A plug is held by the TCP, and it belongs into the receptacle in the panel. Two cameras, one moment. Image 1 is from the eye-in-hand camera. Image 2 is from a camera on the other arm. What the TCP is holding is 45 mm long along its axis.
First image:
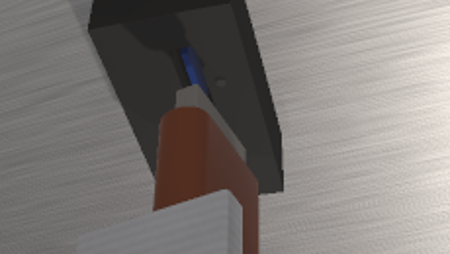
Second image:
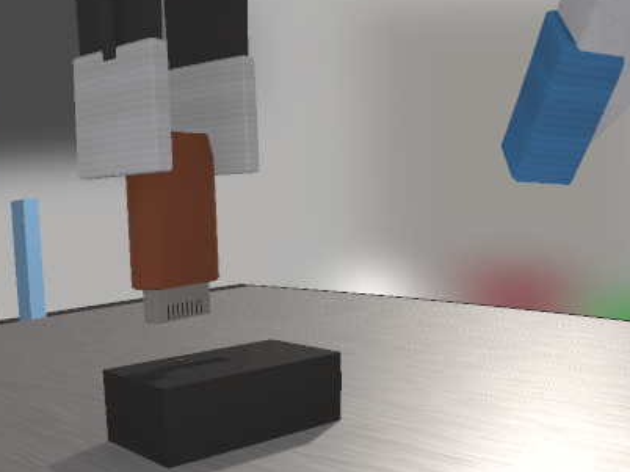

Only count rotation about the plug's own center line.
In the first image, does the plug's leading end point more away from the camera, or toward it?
away

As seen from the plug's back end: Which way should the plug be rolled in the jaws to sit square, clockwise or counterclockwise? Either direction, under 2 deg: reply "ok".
ok
